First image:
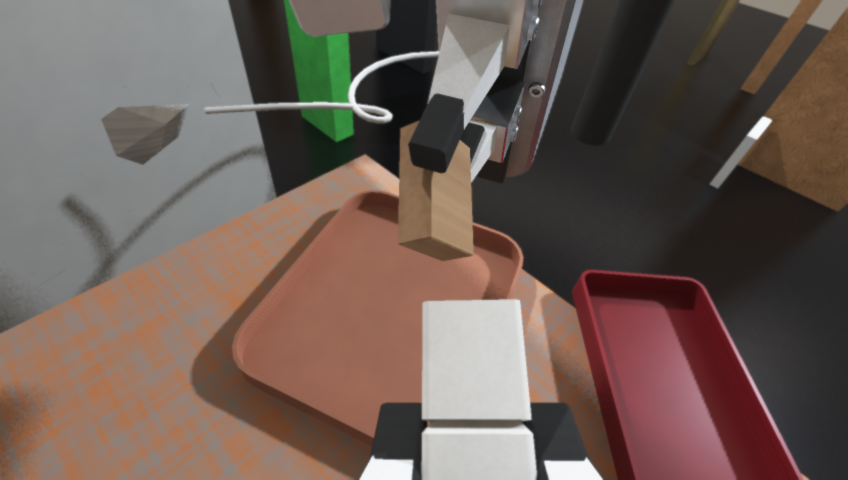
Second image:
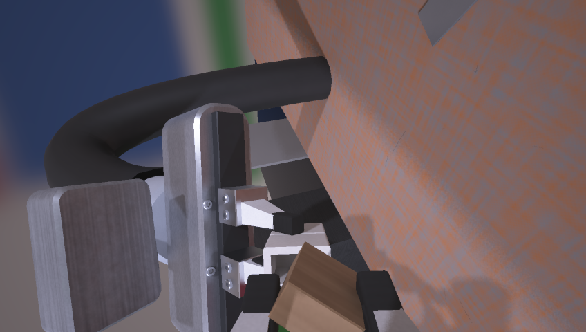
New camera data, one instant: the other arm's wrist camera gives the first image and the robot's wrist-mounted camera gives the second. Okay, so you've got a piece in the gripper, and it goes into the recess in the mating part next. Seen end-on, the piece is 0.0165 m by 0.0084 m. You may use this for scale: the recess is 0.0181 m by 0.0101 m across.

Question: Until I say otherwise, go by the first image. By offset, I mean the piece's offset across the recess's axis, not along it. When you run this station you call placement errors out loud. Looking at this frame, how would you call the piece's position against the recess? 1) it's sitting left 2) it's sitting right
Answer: 1
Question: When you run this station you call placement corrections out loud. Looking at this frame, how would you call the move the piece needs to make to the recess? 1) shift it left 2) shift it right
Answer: 2
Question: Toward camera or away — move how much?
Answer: 7.9 mm toward the camera.
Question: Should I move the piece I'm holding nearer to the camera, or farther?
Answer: I should move it nearer.
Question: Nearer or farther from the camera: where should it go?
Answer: nearer
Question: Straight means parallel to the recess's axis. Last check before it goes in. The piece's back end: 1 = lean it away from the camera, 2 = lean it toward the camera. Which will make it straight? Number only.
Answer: 1
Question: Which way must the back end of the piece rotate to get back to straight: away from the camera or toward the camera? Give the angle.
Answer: Away from the camera, 7°
